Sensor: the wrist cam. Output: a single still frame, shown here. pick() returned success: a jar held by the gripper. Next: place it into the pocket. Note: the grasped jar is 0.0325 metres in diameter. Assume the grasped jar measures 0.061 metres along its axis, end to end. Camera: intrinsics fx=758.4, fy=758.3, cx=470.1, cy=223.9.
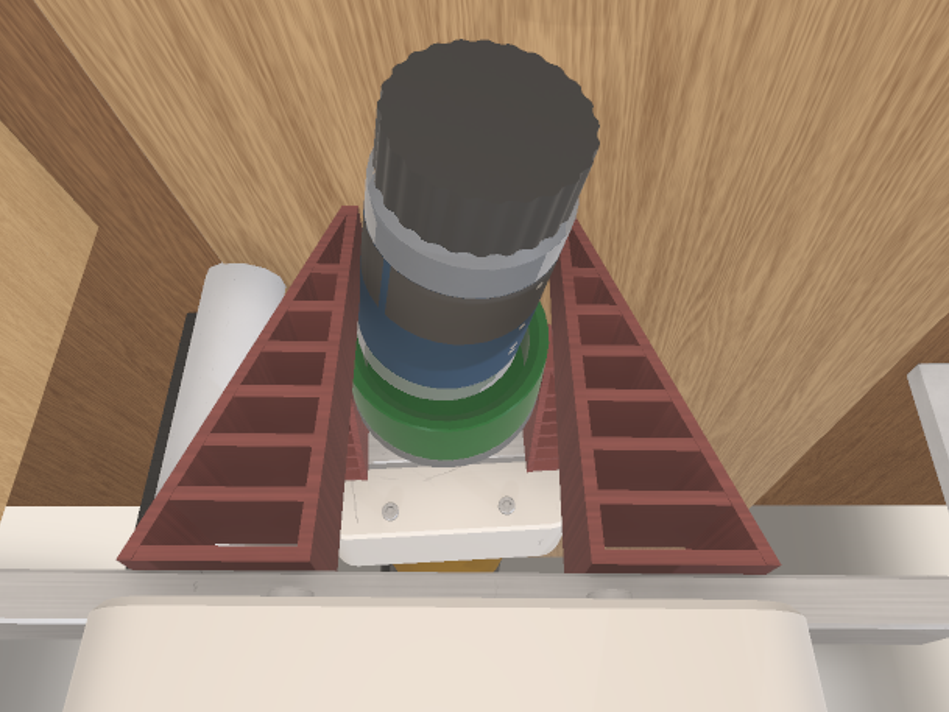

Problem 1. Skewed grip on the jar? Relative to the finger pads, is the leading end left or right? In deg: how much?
Left, 7°

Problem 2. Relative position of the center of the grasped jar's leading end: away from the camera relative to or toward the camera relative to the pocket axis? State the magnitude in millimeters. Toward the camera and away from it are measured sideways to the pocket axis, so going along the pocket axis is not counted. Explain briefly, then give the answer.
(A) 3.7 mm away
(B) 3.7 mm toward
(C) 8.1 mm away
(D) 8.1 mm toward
Leading end at [437, 328], pocket at [445, 330]
Gap along the axis ≈ 16.8 mm
Pushed straight in, it lands at [438, 364]
Its miss has a component of 33.3 px toward the camera
Scale that way ≈ 4.11 px/mm
Offset = 33.3 / 4.11 = 8.1 mm
=> D

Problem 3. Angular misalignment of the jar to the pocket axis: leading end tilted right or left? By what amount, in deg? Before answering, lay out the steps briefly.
Leading end at [437, 328]
50 mm back along its center line: [477, 165]
If it were straight, that would be at [434, 168]
The difference has a component of 43.9 px right
At about 6.8 px/mm, that's 43.9 / 6.8 = 6.5 mm
Its rear end leans asin(6.5 / 50) = 7° that way, so its leading end points left
=> Left, 7°

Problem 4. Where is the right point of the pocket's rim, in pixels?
[530, 329]

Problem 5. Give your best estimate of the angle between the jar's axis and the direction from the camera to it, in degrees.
29°

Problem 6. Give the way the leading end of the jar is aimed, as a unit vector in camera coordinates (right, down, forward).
[-0.15, 0.59, 0.79]
